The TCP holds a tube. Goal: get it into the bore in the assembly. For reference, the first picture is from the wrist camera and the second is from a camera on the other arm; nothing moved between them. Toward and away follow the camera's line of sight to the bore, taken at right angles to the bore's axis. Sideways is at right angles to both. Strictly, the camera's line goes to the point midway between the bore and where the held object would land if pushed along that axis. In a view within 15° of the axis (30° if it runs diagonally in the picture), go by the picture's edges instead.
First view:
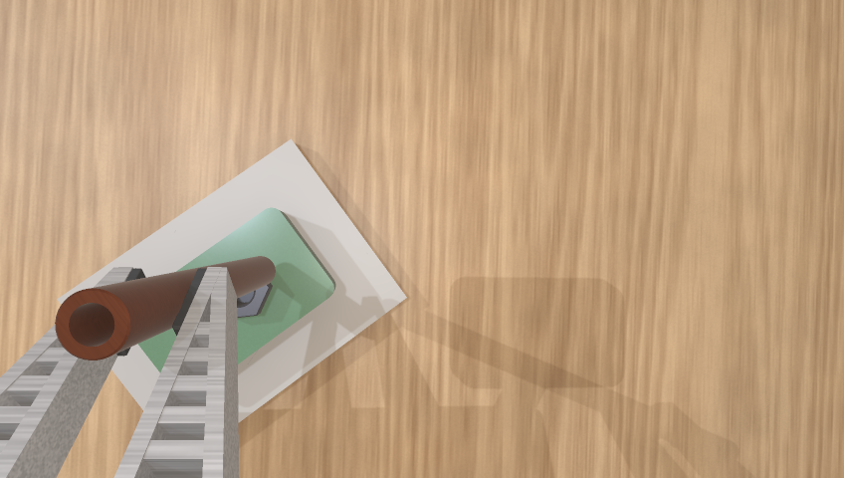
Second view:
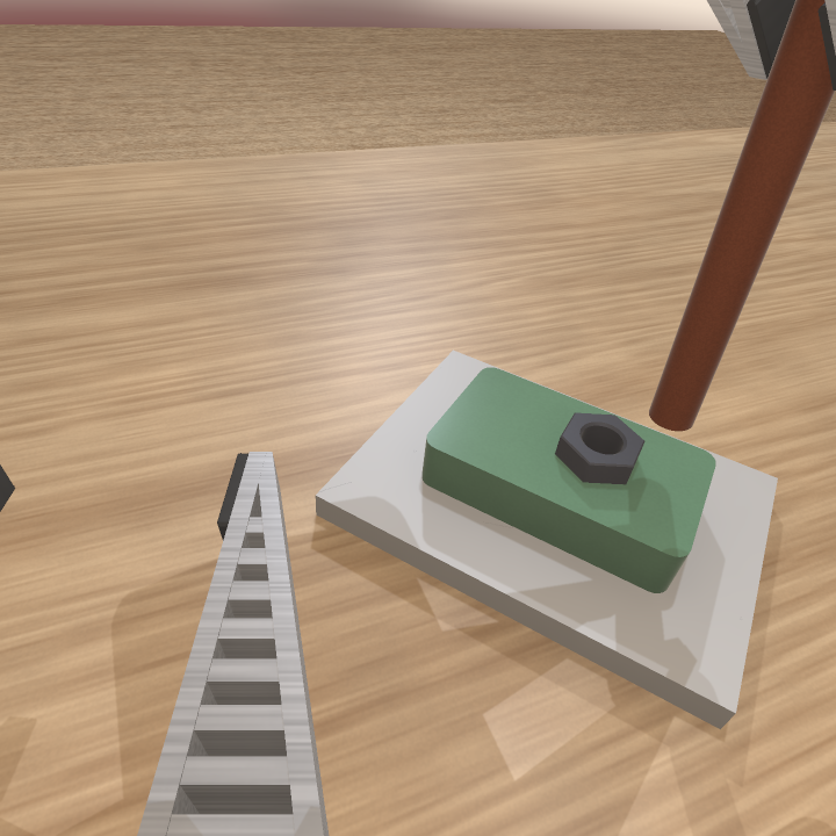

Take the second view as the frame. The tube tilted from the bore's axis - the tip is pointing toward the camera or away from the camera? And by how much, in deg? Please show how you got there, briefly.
If it were straight, the tube would be seen about 54° from end-on
It's seen about 54° from end-on
Its rear end leans 54 - 54 = 0°
Answer: 0°
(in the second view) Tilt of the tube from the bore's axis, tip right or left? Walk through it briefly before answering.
Tip at (671, 416)
50 mm back along its center line: (752, 208)
If it were straight, that would be at (767, 212)
The difference has a component of 15.2 px left
At about 5.9 px/mm, that's 15.2 / 5.9 = 2.6 mm
Its rear end leans asin(2.6 / 50) = 3° that way, so its tip points right
Answer: Right
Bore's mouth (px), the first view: (238, 290)
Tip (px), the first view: (260, 271)
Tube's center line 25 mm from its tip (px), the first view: (240, 277)
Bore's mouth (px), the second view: (603, 437)
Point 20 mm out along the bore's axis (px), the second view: (627, 376)
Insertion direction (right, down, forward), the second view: [-0.08, 0.74, 0.67]
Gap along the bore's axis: 13.5 mm
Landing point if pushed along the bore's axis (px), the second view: (652, 457)
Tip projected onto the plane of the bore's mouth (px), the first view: (267, 269)
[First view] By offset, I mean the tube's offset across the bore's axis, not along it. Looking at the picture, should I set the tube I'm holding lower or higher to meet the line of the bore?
lower
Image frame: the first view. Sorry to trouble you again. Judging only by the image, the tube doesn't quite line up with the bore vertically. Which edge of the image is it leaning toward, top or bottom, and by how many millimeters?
Top, 7.6 mm
